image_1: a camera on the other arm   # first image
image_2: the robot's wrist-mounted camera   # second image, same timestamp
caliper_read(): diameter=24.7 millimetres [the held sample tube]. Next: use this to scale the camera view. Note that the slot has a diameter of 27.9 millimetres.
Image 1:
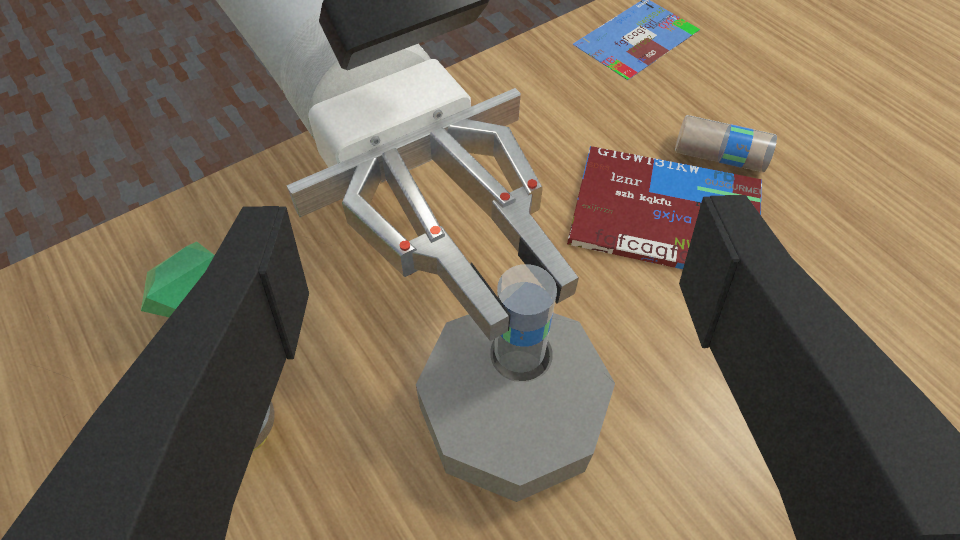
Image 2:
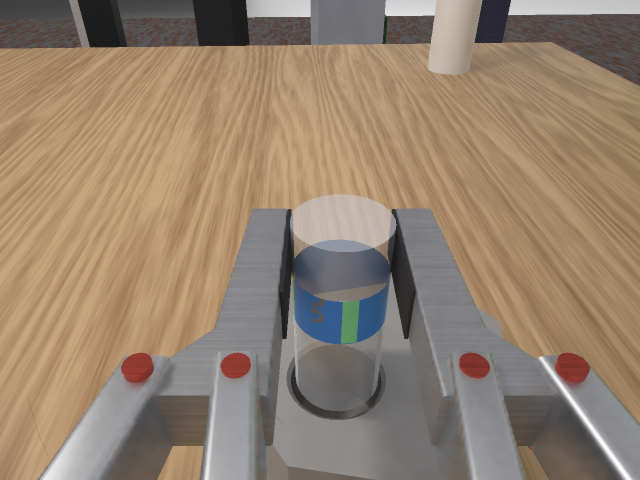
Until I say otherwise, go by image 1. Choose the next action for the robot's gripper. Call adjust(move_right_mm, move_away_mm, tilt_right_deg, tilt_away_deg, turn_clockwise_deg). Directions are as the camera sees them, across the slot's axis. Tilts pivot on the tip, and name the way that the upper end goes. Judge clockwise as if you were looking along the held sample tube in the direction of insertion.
adjust(1.1, -1.1, 0, 0, 0)
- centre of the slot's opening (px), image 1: (521, 353)
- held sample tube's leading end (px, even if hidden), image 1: (519, 349)
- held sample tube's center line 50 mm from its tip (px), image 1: (526, 297)
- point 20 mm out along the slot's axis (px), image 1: (524, 334)
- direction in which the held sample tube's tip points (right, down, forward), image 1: [0.00, 0.55, 0.84]
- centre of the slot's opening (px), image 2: (336, 376)
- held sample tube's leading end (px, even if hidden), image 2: (336, 377)
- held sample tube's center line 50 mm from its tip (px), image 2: (342, 243)
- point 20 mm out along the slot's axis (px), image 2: (337, 330)
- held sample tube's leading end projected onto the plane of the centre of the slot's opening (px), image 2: (336, 380)
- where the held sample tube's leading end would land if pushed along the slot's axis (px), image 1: (519, 351)
